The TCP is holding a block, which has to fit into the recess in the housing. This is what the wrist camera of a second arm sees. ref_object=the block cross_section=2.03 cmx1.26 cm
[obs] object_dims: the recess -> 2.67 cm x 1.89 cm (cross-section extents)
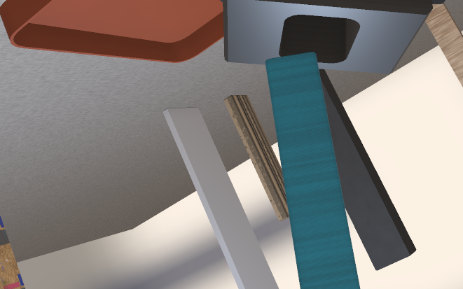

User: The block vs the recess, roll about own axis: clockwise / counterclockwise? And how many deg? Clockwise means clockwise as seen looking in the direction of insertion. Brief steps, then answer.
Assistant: Across its leading end, its midline runs from (267, 74) to (315, 66)
Matched to the recess, that would run from (267, 72) to (315, 67)
So it's rolled about 8° counterclockwise
Answer: 8 degrees counterclockwise
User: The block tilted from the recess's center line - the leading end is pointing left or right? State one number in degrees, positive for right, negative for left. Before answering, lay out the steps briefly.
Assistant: Leading end at (291, 70)
50 mm back along its center line: (326, 270)
If it were straight, that would be at (283, 273)
The difference has a component of 42.6 px right
At about 4.4 px/mm, that's 42.6 / 4.4 = 9.7 mm
Its rear end leans asin(9.7 / 50) = 11° that way, so its leading end points left
Answer: -11
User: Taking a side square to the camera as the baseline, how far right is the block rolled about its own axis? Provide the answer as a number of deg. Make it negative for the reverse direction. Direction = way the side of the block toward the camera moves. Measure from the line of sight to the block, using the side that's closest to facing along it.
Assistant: 1
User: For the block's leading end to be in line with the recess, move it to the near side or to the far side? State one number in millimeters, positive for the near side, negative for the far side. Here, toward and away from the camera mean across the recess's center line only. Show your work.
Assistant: Leading end at (291, 70), recess at (317, 41)
Gap along the axis ≈ 7.8 mm
Pushed straight in, it lands at (293, 42)
Its miss has a component of 2.8 px to the far side
Scale that way ≈ 1.7 px/mm
Offset = 2.8 / 1.7 = 1.6 mm
Answer: 1.6
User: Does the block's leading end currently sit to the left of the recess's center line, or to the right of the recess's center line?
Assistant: Left
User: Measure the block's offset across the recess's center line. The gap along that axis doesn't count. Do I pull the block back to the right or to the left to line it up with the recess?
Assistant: right
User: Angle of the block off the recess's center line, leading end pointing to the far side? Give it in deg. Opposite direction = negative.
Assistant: -2
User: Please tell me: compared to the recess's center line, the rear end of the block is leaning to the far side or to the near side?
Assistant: Far side
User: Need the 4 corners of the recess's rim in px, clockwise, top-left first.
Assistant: (285, 13), (363, 19), (344, 64), (277, 59)
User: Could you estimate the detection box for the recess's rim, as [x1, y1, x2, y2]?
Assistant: [277, 13, 363, 64]
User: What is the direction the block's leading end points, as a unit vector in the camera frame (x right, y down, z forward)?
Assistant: [-0.17, -0.93, 0.34]
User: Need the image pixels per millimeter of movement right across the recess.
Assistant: 3.8
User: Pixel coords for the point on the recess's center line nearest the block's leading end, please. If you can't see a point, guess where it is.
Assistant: (316, 68)
